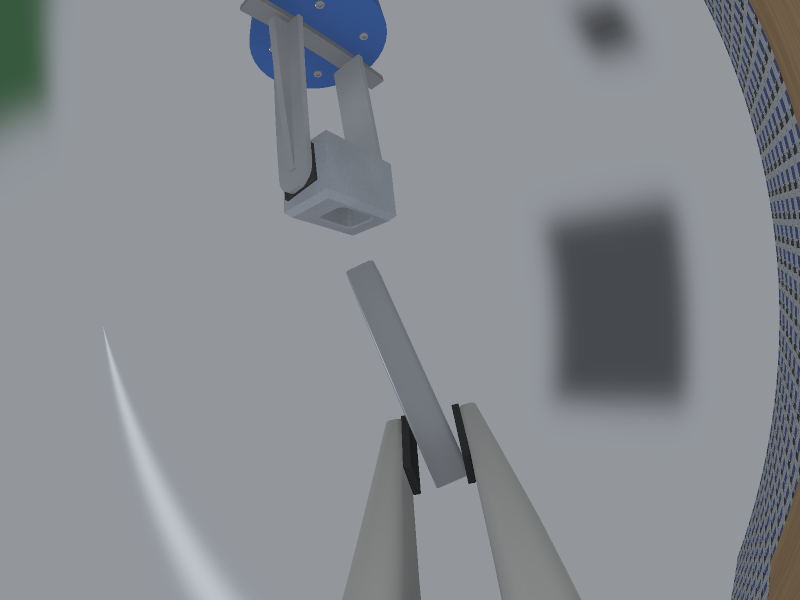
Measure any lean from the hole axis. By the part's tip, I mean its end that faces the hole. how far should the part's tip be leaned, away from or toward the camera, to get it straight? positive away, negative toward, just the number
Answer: -15°
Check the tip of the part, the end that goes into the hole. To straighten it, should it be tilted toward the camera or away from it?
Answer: Toward the camera
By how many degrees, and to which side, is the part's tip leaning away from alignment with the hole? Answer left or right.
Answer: 16 degrees, left
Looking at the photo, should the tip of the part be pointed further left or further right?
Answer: It should be pointed further right.
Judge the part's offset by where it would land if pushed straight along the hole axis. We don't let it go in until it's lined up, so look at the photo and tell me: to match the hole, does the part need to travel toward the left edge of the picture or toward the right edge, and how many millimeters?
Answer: Toward the left edge, 5.4 mm
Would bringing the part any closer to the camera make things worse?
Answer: No
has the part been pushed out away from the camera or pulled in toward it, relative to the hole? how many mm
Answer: pushed out away from the camera, 7.1 mm
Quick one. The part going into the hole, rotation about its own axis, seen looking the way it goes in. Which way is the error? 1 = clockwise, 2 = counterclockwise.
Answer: 1
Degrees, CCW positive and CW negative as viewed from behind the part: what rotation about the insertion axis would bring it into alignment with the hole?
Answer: 30°
